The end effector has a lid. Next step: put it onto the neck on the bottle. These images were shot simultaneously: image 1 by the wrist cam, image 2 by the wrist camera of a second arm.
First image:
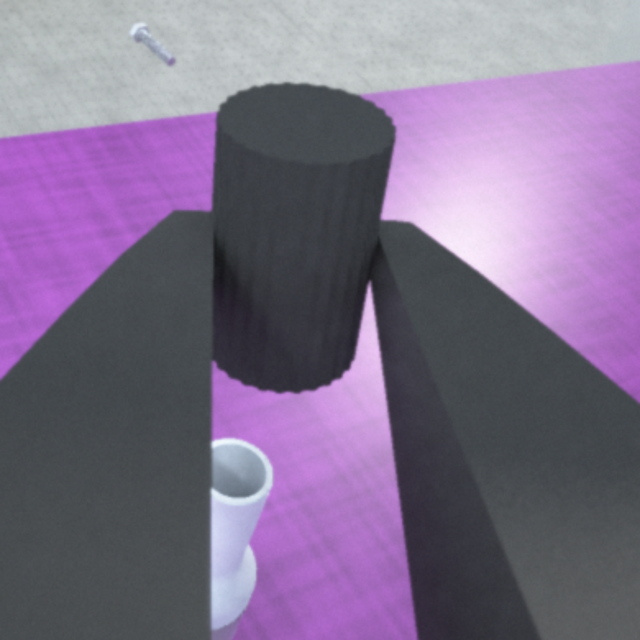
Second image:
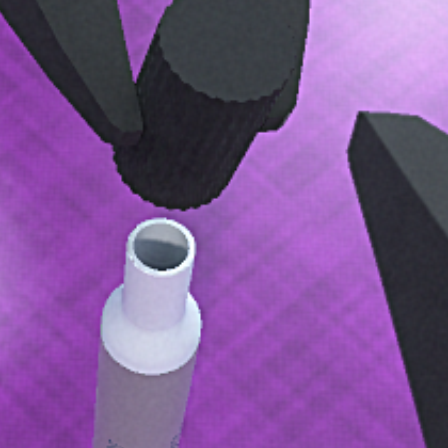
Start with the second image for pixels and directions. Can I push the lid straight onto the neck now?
Not yet. Tilt the lid's top 10° left and 3° away from the camera, pivoting on its leading end. Then slide it straight on.

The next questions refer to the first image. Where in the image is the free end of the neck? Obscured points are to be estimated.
x=234, y=470

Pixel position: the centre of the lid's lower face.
x=280, y=342

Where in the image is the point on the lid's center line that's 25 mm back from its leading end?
x=303, y=147

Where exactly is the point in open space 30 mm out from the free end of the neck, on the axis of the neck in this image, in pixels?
x=289, y=311

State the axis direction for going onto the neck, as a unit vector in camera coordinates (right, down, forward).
[-0.22, 0.70, 0.68]

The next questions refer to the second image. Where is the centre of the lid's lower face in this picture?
x=172, y=156

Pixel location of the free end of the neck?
x=161, y=246

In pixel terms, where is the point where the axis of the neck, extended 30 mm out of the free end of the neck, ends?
x=176, y=133

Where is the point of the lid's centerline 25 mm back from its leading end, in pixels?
x=221, y=55

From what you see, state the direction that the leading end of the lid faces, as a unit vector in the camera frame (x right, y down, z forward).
[-0.13, 0.45, 0.88]

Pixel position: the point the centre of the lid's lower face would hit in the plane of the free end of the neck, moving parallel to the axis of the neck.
x=160, y=247

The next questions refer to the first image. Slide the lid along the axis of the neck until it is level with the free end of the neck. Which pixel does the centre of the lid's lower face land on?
x=235, y=469
